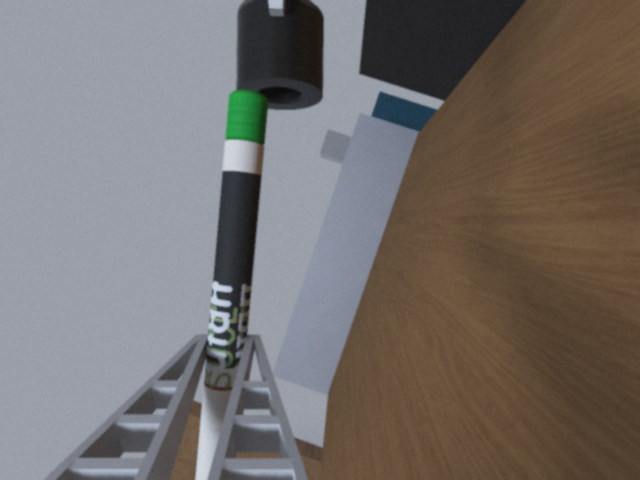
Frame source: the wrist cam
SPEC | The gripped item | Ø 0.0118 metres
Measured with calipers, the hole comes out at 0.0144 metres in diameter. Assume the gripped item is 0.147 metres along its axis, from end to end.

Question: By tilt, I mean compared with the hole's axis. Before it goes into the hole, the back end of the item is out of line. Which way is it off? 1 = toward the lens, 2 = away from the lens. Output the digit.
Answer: 2
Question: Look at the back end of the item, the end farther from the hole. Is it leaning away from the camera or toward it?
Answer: Away
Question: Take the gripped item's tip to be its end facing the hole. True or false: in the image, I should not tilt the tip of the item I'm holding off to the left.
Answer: False
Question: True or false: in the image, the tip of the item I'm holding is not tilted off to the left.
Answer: True
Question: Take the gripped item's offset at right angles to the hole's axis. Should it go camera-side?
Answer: No.
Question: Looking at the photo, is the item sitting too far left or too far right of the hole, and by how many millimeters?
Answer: Too far left, 9.8 mm
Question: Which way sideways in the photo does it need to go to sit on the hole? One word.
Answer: right
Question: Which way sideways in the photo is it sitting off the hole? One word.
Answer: left
